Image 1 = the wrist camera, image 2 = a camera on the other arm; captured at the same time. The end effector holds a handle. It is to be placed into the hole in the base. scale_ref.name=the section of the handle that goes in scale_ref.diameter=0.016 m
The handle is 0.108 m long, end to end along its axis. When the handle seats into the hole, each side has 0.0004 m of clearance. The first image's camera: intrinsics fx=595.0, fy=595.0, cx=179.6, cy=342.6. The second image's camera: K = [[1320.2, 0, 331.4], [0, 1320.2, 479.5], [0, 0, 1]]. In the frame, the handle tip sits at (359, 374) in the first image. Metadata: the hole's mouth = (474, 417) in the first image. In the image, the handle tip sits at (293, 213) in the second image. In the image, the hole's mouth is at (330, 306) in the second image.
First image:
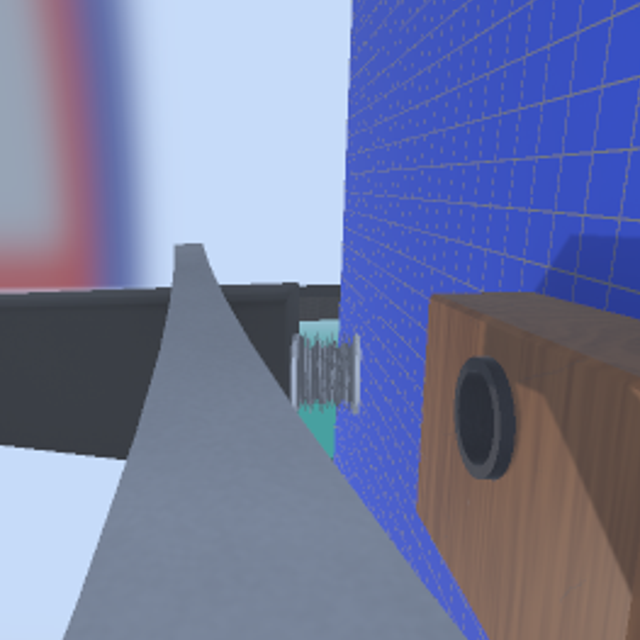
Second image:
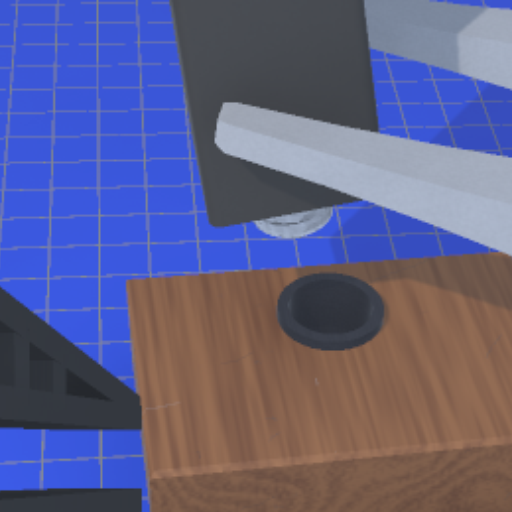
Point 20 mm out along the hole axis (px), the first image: (357, 415)
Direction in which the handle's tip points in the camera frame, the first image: [0.97, 0.02, -0.26]
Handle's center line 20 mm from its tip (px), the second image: (280, 124)
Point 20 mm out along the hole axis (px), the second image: (335, 224)
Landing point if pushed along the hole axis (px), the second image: (290, 290)
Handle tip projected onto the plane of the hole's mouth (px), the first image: (462, 375)

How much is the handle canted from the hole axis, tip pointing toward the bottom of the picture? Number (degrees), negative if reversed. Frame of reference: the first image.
1.9

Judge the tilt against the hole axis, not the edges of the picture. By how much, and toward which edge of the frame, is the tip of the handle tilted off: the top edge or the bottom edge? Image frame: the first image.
1.9° toward the bottom edge

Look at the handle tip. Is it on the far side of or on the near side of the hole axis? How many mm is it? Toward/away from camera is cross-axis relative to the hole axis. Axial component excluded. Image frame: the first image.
Far side, 5 mm

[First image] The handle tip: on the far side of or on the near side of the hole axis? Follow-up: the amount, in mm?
Far side, 5 mm

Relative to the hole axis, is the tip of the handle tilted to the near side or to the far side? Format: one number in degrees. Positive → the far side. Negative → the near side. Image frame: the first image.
-8.2

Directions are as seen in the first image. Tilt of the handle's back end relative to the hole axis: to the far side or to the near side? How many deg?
Far side, 8.2°

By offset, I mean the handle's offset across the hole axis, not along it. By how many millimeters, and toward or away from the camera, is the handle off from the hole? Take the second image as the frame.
4 mm away from the camera.

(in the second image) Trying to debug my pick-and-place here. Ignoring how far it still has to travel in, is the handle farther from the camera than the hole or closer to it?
Farther
